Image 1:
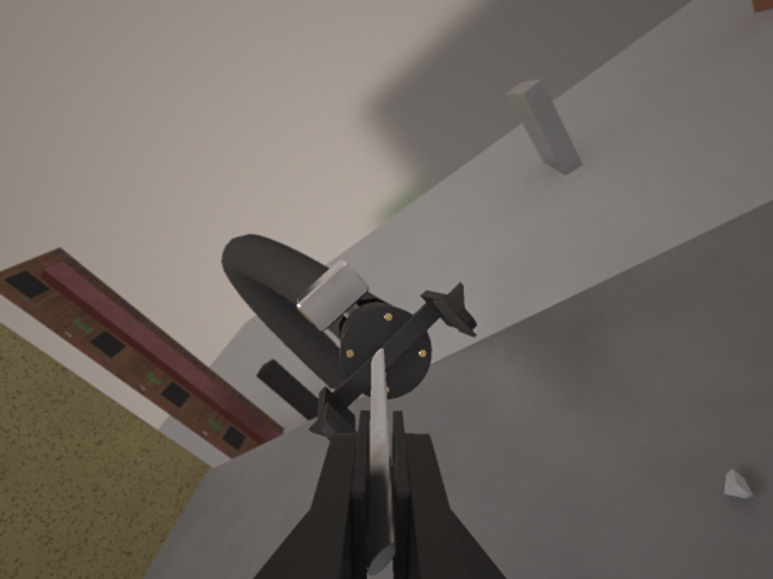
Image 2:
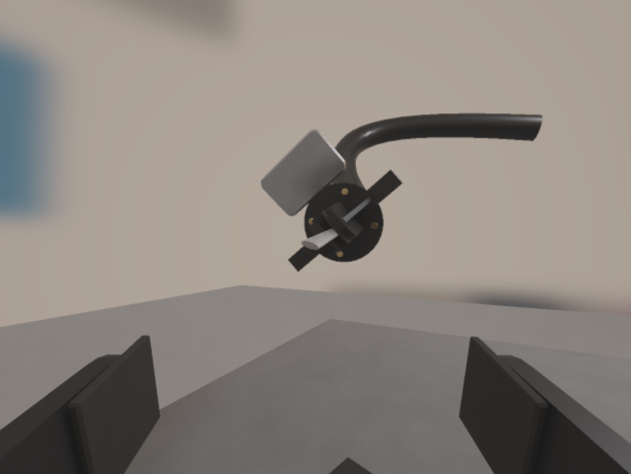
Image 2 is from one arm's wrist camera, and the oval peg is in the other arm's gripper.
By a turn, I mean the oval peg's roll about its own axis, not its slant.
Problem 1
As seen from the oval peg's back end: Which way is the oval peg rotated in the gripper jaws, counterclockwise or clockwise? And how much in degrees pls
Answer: clockwise, 32°
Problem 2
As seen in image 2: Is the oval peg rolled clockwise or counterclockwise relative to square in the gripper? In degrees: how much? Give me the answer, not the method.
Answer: counterclockwise, 32°
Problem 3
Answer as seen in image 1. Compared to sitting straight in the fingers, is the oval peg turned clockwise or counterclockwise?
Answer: clockwise
